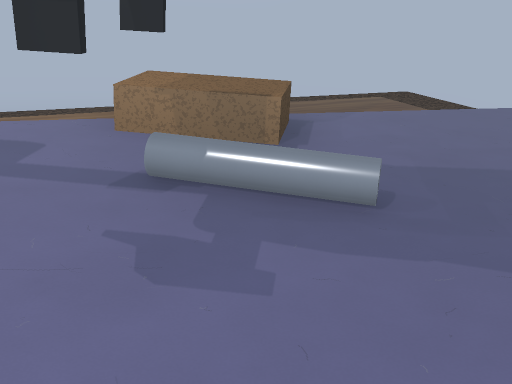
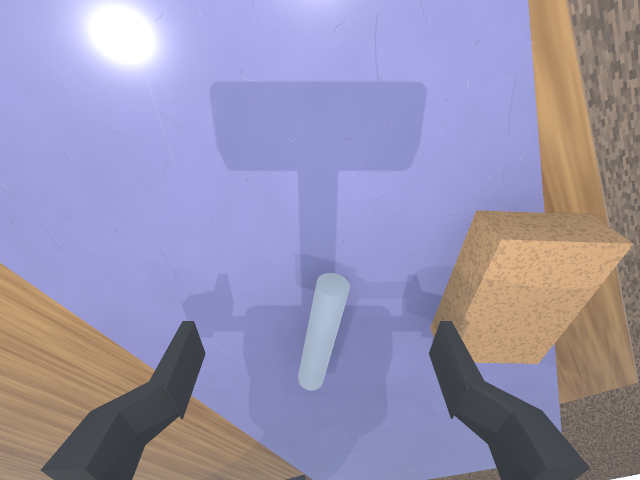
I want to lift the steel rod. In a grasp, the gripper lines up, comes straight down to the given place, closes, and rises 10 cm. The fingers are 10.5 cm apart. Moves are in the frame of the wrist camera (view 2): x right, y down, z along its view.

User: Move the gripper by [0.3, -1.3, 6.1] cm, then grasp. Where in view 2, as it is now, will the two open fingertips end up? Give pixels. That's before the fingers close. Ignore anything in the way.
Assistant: [242, 287] and [403, 288]

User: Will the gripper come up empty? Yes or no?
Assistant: No
